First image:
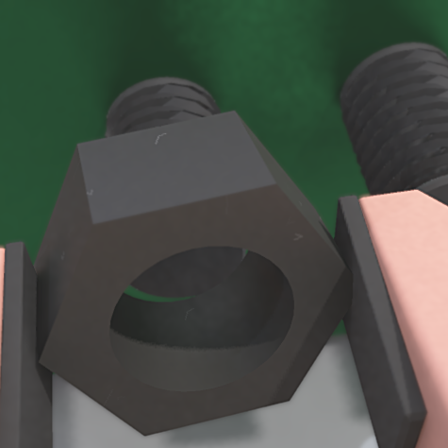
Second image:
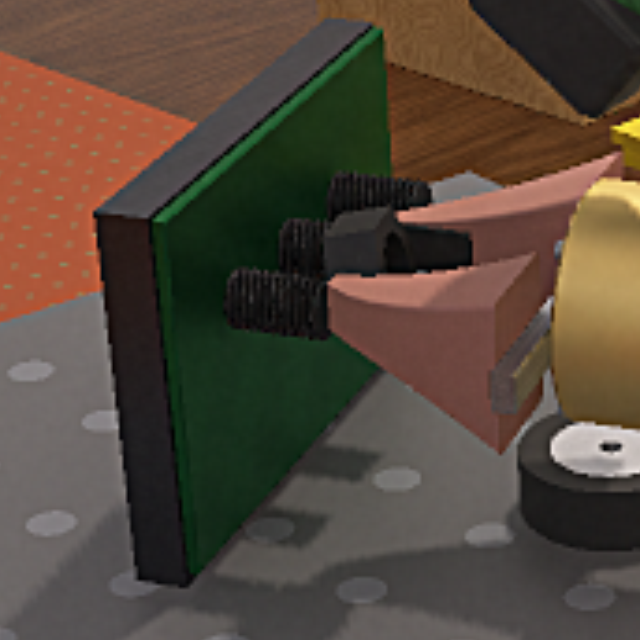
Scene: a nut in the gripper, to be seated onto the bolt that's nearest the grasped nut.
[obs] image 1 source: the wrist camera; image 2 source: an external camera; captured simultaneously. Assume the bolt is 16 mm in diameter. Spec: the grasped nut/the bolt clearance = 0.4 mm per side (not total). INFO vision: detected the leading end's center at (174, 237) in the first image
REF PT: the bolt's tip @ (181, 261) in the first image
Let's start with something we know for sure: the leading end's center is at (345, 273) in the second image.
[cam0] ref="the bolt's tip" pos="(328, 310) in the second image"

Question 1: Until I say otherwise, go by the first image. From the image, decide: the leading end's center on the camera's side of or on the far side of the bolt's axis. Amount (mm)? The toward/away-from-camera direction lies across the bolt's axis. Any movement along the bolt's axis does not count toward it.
Camera's side, 10.6 mm

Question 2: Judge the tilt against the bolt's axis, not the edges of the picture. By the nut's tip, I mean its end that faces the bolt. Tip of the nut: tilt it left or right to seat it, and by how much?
Right by 7°

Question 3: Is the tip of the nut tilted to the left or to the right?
The tip is tilted to the left.

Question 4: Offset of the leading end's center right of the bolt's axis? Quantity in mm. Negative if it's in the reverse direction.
-0.4

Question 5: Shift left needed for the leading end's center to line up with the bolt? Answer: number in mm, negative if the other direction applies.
-0.4

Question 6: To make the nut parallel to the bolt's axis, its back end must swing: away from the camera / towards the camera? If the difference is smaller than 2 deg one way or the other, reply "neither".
Away

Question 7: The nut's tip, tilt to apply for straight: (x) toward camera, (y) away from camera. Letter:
x

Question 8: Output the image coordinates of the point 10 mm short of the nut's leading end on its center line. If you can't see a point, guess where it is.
(195, 298)

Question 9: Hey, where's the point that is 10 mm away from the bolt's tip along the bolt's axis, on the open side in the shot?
(190, 332)

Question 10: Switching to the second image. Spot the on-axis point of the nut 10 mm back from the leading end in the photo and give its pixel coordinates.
(383, 267)

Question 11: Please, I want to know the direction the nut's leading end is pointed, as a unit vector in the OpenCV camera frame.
[-0.97, 0.13, 0.22]

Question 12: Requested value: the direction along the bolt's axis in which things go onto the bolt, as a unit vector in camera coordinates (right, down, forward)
[-0.97, -0.14, 0.22]

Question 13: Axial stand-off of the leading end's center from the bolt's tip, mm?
5.3 mm

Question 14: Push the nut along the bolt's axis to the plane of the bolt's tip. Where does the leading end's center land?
(324, 271)

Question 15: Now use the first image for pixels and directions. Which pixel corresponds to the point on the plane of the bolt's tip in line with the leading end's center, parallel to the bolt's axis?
(169, 199)
